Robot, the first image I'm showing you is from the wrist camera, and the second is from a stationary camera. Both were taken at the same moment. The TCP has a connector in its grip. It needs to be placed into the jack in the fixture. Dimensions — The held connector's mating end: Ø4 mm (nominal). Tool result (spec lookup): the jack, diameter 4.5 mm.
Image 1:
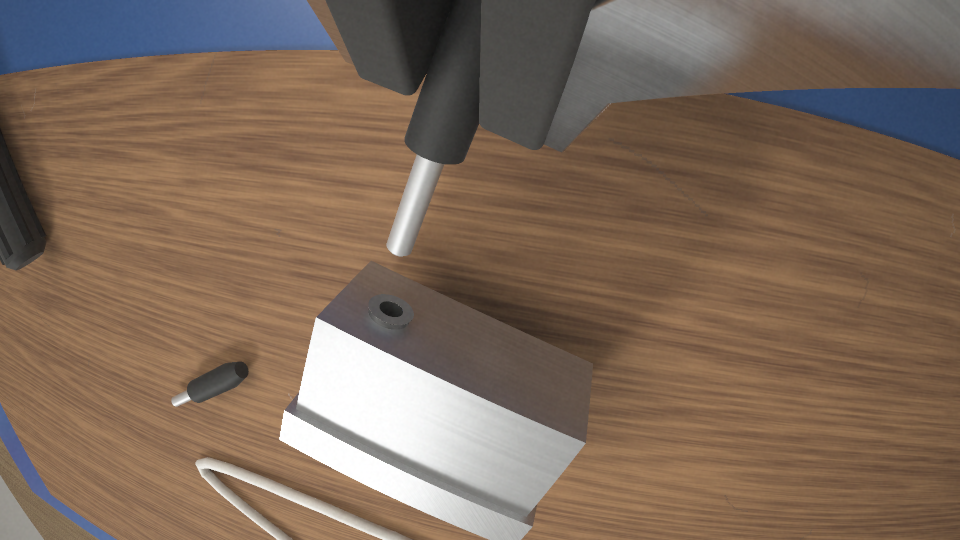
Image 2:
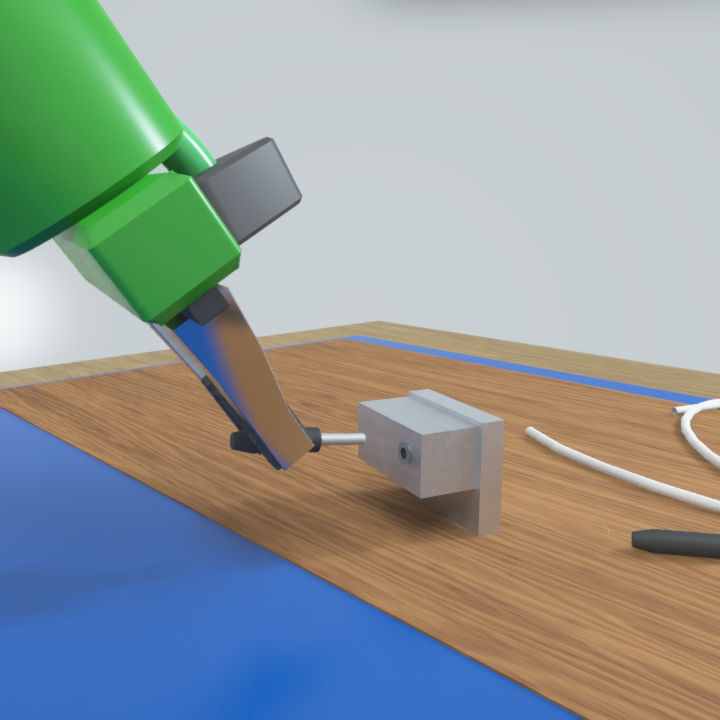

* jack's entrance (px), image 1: x=391, y=309
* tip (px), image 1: x=398, y=250
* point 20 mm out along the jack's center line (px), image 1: x=425, y=214
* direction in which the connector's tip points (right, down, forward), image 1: [-0.35, 0.75, 0.56]
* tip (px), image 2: x=364, y=438
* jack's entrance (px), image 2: x=403, y=453
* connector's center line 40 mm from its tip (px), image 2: x=255, y=440
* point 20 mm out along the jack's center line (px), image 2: x=354, y=460
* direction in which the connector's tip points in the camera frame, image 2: [0.90, 0.03, 0.43]
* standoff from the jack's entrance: 16.3 mm
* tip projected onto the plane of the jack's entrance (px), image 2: x=404, y=433
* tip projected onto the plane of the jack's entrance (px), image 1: x=371, y=330
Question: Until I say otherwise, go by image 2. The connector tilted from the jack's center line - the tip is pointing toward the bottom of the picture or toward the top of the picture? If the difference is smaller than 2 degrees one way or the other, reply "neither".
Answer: down
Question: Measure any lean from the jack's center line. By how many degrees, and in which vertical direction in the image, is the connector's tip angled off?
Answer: 6° down
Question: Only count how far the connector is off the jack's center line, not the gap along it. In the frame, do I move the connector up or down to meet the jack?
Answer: down
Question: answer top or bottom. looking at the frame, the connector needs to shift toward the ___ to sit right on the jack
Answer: bottom
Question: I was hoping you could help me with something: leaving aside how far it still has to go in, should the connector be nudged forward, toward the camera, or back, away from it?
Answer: back
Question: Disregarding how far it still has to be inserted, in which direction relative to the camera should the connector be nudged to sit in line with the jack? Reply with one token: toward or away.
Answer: away
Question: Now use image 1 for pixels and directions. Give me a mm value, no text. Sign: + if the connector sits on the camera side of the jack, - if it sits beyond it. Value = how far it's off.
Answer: 7.5
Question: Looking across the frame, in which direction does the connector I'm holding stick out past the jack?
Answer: To the left.
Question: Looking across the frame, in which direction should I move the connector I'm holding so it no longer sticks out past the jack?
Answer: To the right.
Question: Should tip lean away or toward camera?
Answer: toward
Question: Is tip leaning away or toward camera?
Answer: away
